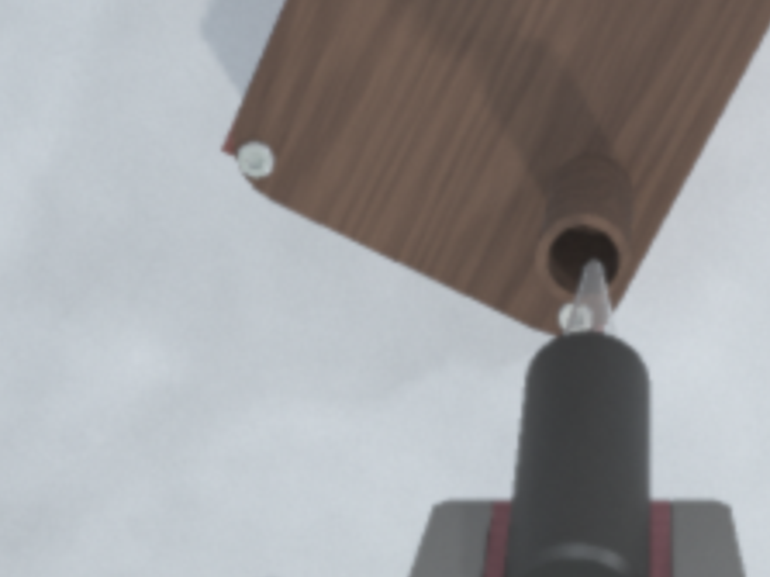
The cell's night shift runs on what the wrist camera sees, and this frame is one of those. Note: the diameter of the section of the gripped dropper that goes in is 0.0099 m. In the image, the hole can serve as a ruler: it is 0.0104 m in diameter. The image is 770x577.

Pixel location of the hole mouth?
(583, 260)
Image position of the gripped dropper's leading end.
(594, 266)
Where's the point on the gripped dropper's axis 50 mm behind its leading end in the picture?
(583, 463)
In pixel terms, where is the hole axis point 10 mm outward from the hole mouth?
(580, 282)
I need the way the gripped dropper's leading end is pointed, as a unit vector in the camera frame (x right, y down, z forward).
[0.00, -0.56, 0.83]
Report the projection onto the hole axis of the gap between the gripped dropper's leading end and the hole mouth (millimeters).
2.2 mm
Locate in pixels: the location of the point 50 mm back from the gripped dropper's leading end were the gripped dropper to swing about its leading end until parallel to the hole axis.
(579, 398)
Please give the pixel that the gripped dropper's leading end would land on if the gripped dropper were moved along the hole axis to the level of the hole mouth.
(594, 261)
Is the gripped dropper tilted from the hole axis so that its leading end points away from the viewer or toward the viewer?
Toward
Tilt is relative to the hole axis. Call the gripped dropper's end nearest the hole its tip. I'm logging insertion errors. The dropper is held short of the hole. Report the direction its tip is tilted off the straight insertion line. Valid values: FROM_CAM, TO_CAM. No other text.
TO_CAM
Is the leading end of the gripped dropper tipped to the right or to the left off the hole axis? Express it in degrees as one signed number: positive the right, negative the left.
-1
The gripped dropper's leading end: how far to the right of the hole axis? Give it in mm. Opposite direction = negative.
1.6
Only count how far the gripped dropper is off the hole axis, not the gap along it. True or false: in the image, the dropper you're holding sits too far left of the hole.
False
